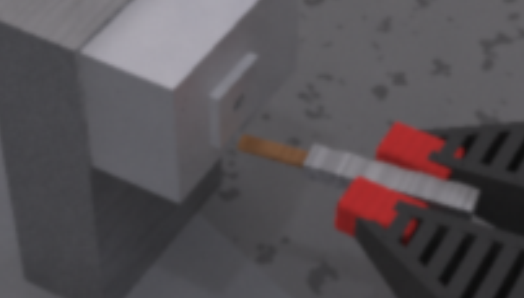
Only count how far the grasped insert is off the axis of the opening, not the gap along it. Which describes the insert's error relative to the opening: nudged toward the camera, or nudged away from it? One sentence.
It's nudged away from the camera.

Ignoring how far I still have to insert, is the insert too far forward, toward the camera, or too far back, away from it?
It's too far back.

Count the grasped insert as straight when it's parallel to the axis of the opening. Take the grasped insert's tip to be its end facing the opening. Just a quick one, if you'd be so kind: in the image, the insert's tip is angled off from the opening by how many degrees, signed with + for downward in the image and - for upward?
+6°

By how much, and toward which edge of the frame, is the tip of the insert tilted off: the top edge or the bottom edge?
6° toward the bottom edge

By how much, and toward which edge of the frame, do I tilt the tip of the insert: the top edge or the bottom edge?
6° toward the top edge

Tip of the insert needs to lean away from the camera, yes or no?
Yes

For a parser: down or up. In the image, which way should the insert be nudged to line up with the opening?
up

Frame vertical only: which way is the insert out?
Toward the bottom
